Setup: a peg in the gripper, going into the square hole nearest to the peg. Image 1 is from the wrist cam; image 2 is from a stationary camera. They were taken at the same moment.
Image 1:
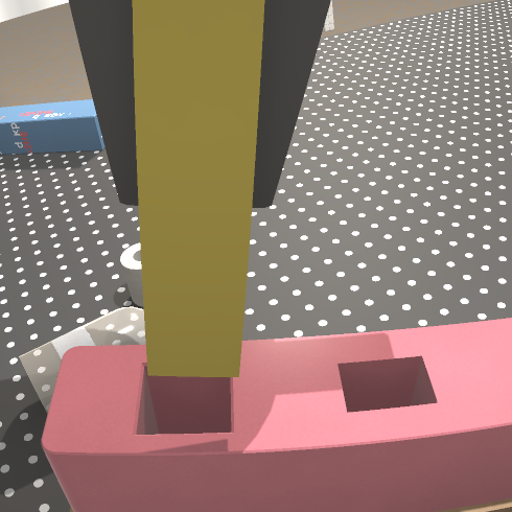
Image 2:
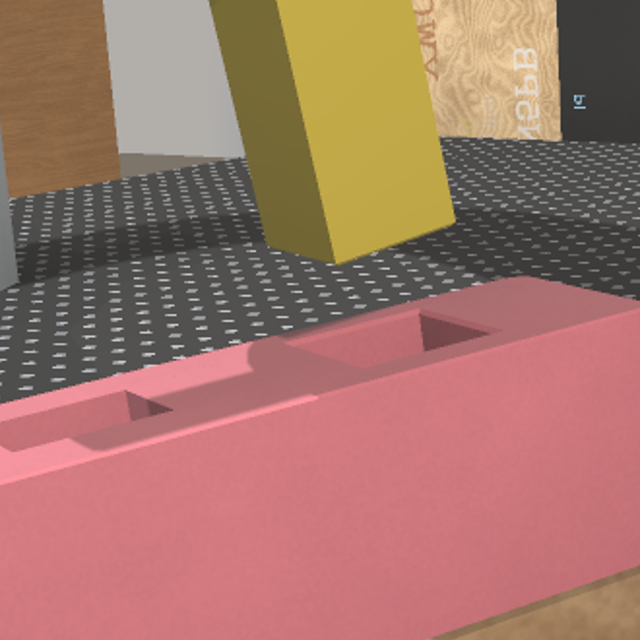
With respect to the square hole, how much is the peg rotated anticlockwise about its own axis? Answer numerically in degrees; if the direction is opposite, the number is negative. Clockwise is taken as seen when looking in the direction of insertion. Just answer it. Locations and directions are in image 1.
+1
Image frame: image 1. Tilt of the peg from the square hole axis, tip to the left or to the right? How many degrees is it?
6° left
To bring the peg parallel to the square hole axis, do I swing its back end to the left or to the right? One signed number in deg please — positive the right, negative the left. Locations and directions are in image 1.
-6
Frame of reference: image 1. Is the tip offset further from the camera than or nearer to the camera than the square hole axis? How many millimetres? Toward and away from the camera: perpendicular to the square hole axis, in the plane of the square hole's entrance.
1 mm further
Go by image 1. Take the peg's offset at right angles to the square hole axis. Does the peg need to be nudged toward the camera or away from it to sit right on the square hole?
Toward it
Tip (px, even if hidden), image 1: (194, 346)
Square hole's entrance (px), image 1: (184, 396)
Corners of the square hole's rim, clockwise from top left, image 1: (144, 364), (229, 361), (231, 430), (135, 432)
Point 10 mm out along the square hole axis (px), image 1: (180, 366)
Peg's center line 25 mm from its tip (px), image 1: (195, 251)
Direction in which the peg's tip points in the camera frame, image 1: [-0.02, 0.85, 0.52]
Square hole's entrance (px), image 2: (392, 336)
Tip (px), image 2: (361, 236)
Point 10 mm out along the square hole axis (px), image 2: (382, 264)
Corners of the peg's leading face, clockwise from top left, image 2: (271, 248), (382, 210), (452, 225), (337, 265)
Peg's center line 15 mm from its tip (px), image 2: (336, 125)
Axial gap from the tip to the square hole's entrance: 15 mm
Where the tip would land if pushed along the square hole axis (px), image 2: (376, 344)
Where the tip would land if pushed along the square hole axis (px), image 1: (200, 390)
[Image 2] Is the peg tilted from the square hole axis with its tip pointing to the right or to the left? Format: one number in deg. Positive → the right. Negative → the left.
+4
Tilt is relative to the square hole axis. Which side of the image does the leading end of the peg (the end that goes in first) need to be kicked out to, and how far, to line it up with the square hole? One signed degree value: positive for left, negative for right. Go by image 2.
4°
